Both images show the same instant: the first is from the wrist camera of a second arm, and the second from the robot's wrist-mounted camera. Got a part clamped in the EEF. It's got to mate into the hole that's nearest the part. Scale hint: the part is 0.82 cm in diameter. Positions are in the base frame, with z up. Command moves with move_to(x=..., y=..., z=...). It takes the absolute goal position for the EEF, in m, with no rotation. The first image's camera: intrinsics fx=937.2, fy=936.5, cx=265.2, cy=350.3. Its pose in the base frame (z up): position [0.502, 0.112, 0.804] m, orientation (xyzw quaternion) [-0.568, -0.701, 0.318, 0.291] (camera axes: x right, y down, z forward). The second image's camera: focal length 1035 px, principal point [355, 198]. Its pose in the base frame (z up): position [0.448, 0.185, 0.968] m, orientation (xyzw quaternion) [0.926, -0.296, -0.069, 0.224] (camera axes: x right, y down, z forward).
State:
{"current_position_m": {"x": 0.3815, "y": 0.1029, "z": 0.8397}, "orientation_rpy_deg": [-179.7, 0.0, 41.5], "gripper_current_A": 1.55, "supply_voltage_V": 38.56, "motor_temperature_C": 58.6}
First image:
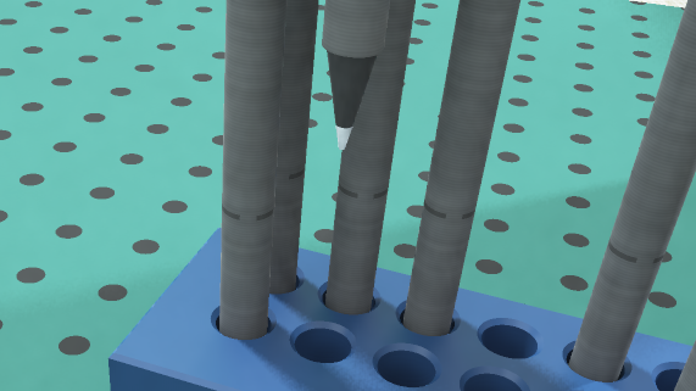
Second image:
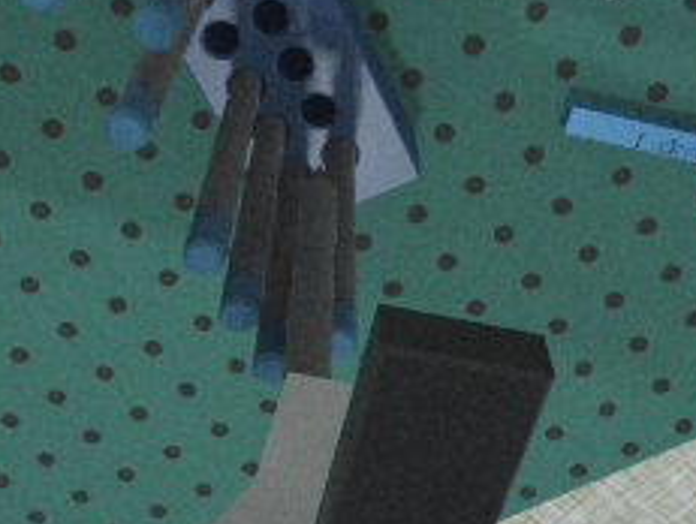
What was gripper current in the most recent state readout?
1.55 A
